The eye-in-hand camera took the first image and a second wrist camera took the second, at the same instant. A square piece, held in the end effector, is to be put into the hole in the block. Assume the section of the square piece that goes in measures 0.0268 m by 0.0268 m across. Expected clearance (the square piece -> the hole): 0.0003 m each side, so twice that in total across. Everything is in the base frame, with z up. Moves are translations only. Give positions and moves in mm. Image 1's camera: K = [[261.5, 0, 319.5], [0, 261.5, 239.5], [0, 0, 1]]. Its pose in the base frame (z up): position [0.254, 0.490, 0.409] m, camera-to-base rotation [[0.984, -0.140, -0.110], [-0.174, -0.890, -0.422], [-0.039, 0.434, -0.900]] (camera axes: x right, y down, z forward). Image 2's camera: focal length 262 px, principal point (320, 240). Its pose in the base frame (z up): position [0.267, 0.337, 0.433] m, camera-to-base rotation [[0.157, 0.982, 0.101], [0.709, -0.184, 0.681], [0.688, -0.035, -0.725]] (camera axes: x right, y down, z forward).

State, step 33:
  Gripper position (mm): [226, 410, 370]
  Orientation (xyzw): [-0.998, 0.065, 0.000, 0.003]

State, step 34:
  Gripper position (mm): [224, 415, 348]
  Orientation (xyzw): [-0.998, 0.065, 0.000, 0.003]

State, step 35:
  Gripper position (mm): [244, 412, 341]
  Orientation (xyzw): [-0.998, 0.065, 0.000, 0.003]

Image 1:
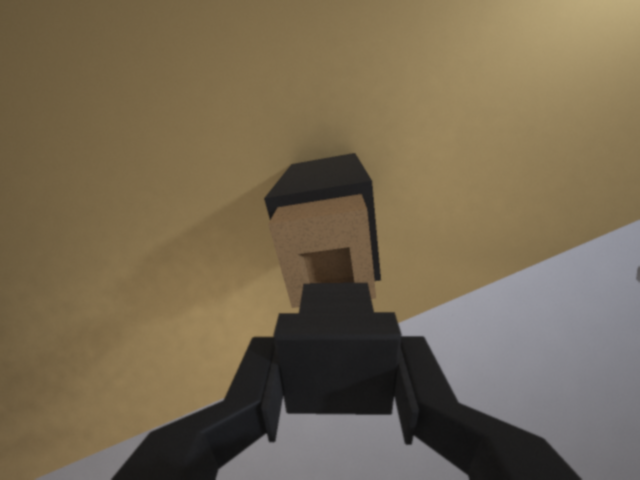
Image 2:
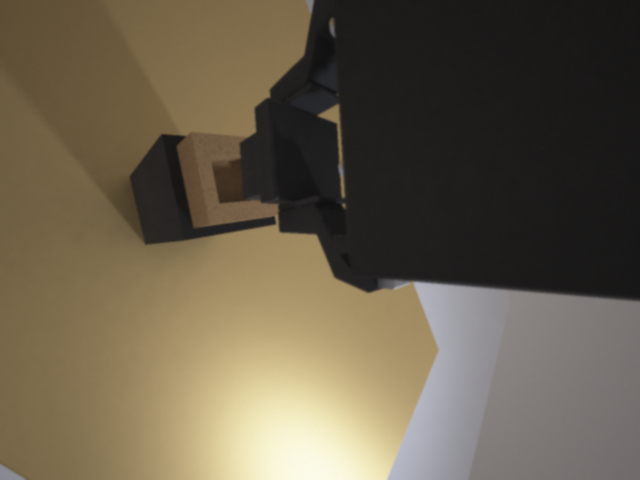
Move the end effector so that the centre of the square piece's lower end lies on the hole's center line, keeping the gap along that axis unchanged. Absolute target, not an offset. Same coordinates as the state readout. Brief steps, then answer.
Now at [244, 412, 341]
Move by [-4, 0, 0]
x: 244 - 4 = 240
y: 412 + 0 = 412
z: 341 + 0 = 341
So: [240, 412, 341]

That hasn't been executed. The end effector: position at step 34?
[224, 415, 348]

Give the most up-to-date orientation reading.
[-0.998, 0.065, 0.000, 0.003]
